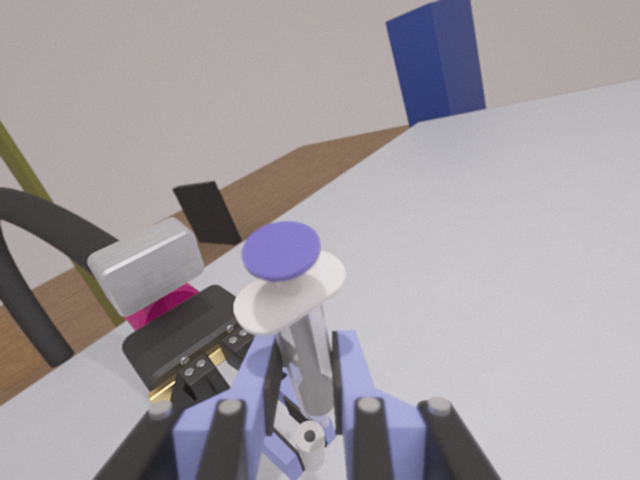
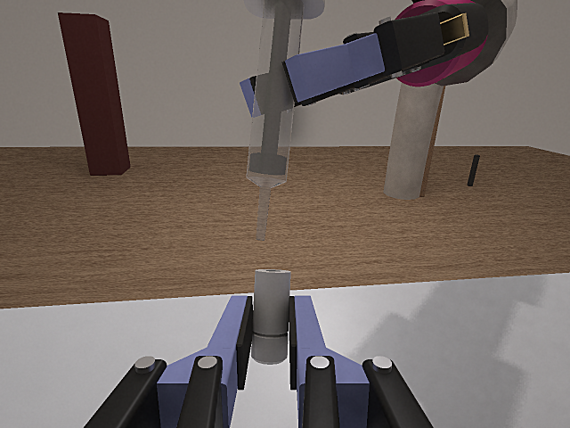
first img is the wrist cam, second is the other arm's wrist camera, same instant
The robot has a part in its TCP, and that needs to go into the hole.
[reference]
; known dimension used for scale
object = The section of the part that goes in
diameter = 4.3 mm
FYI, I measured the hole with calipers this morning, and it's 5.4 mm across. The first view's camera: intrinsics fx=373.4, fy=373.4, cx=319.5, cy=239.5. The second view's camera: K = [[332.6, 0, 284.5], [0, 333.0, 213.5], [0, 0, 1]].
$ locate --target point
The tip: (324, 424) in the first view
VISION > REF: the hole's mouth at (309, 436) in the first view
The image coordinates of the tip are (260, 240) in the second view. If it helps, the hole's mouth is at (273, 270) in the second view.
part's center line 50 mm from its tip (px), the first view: (310, 367)
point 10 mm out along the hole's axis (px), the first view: (309, 427)
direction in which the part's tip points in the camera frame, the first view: [0.10, 0.72, 0.68]
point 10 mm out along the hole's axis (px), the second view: (274, 243)
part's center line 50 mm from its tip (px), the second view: (273, 110)
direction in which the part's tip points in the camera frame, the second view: [-0.10, 0.99, -0.01]
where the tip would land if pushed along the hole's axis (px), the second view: (258, 269)
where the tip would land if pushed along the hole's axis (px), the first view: (324, 433)
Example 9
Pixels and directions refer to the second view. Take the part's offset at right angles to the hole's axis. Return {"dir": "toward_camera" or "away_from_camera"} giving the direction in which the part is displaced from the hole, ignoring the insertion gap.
{"dir": "away_from_camera"}
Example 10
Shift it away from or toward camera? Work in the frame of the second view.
Toward
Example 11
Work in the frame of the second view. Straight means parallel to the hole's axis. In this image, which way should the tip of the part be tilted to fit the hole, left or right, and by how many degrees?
Right, 3 degrees
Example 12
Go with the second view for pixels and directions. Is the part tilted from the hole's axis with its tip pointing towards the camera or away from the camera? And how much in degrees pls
away, 4°
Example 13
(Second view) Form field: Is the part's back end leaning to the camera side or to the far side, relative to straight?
The back end leans 4° to the camera side.
